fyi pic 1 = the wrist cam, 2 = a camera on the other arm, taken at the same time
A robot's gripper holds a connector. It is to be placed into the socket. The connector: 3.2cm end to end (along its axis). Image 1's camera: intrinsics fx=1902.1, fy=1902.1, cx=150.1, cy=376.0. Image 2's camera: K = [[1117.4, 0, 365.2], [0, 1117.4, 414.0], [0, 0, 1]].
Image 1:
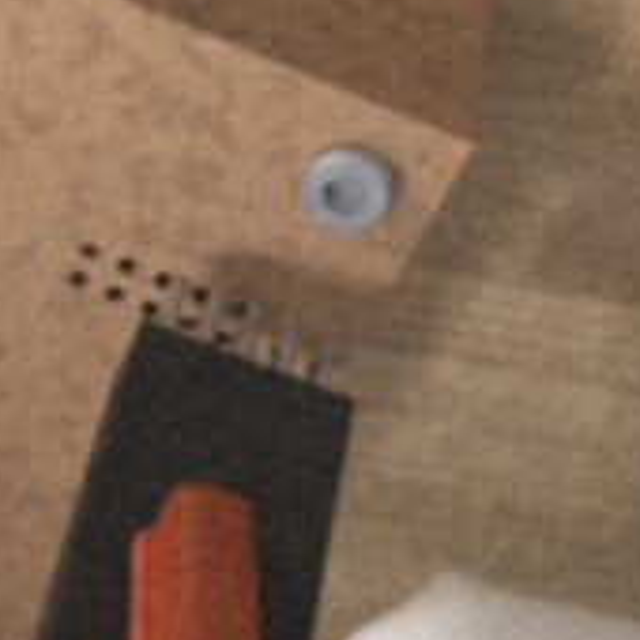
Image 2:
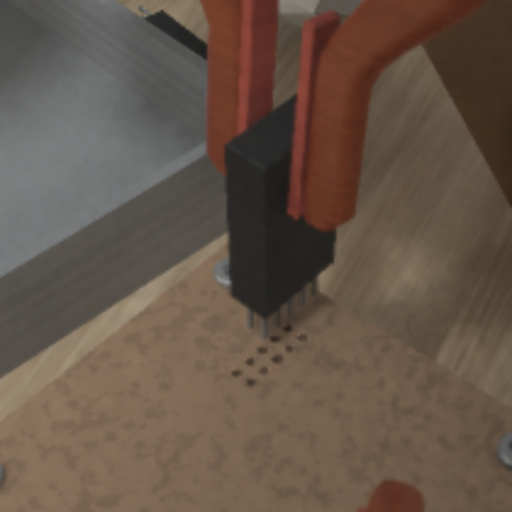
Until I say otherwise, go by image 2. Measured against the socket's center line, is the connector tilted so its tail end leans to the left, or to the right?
right
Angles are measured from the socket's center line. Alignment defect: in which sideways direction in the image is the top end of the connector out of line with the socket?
Right
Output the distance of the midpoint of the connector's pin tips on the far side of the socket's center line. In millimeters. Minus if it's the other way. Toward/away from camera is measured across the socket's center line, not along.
5.8
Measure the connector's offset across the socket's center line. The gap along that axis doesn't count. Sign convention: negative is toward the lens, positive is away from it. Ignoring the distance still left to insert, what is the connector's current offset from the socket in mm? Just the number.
5.8
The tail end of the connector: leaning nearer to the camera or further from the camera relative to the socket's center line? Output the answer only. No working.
nearer
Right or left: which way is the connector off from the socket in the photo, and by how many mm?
Right, 2.3 mm
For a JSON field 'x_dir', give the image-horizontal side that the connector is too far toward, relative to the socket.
right
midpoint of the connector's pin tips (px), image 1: (249, 322)
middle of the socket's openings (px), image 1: (158, 296)
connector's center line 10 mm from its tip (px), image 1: (221, 435)
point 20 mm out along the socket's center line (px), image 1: (93, 507)
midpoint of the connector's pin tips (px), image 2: (282, 309)
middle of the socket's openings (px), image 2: (270, 354)
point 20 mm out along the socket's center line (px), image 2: (258, 246)
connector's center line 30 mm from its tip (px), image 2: (285, 139)
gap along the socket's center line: 2.3 mm
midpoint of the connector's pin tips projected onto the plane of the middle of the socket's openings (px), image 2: (283, 320)
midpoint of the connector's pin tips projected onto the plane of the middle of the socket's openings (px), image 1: (254, 300)
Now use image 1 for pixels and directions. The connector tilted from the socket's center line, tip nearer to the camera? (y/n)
yes
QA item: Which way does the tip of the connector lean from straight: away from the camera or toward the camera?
The tip leans 5° toward the camera.
